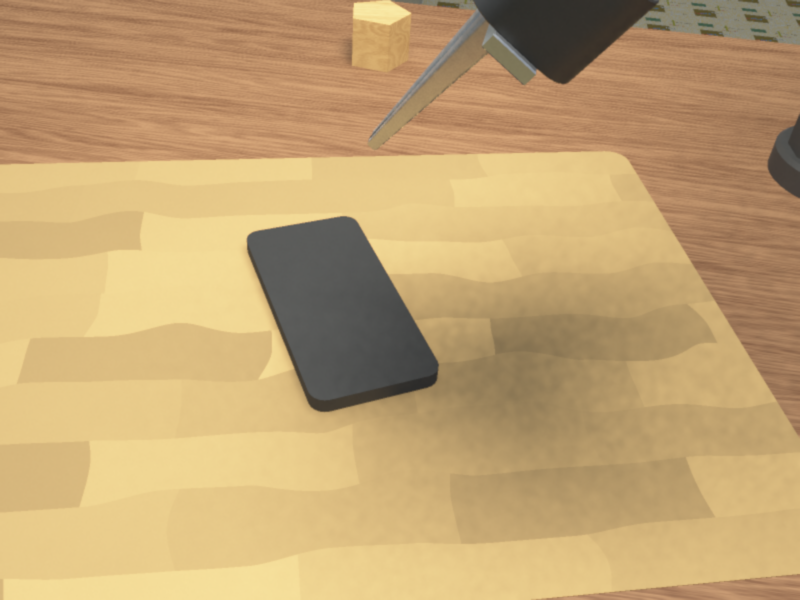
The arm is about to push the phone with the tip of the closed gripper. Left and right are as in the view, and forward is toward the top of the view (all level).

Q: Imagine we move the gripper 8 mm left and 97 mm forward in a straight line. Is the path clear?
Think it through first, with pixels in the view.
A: Path of the gripper's tip: (373, 142) to (361, 44)
Height above the table: 125 mm to 125 mm
Nothing is in the way.
Answer: Yes.
